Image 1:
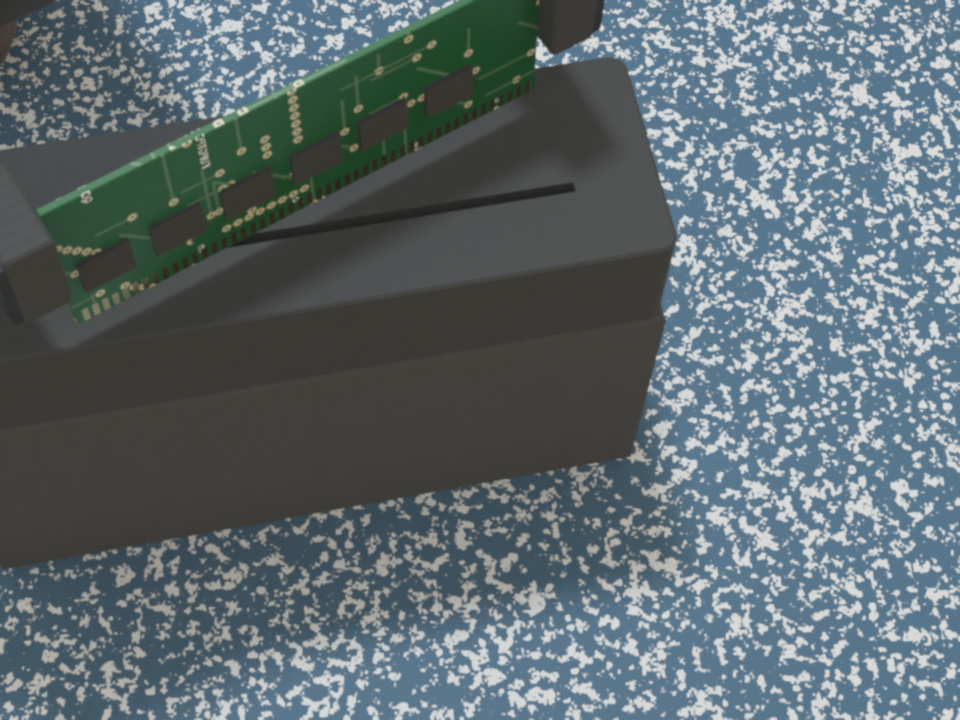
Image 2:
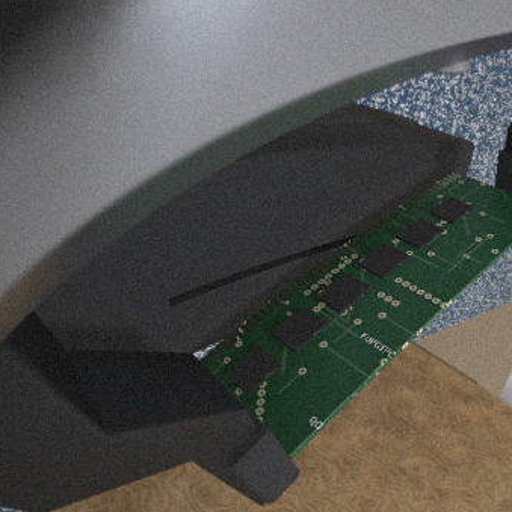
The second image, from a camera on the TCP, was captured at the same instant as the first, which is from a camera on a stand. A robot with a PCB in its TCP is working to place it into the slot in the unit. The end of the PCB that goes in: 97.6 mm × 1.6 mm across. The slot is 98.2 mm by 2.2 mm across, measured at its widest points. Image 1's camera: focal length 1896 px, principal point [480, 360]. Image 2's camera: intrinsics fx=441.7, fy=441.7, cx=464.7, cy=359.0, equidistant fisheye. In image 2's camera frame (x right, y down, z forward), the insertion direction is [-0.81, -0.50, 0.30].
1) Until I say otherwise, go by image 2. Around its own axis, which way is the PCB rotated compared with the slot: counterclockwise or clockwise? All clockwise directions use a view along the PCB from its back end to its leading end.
counterclockwise
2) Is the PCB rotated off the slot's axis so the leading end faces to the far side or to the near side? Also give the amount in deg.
far side, 2.1°
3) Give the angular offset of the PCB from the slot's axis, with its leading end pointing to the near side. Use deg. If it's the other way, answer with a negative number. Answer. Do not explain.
-2.1
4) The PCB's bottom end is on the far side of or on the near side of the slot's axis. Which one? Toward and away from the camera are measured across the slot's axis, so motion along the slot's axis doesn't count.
near side
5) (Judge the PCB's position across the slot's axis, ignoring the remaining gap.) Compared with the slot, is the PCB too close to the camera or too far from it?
Too close
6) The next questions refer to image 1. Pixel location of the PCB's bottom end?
[312, 200]
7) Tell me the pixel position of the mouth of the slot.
[321, 227]
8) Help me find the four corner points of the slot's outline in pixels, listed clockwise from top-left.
[69, 263], [563, 183], [565, 193], [70, 273]
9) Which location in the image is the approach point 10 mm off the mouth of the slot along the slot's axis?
[319, 199]
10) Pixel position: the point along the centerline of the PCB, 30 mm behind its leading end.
[300, 103]
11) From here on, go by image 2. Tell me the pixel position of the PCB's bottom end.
[343, 247]
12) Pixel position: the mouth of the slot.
[330, 245]
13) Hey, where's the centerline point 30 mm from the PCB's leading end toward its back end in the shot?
[429, 293]
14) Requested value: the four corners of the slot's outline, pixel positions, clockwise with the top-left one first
[176, 295], [429, 215], [428, 220], [177, 303]
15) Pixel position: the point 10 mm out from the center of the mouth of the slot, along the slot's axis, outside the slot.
[354, 259]
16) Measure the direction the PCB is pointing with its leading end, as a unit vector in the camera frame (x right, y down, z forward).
[-0.81, -0.48, 0.34]
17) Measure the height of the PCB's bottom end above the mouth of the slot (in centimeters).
0.62 cm
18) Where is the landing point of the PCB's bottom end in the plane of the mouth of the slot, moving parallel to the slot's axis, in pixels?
[328, 238]
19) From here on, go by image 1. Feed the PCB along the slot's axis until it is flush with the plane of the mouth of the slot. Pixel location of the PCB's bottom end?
[313, 217]
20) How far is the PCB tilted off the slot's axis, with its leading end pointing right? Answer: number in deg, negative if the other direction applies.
1.4
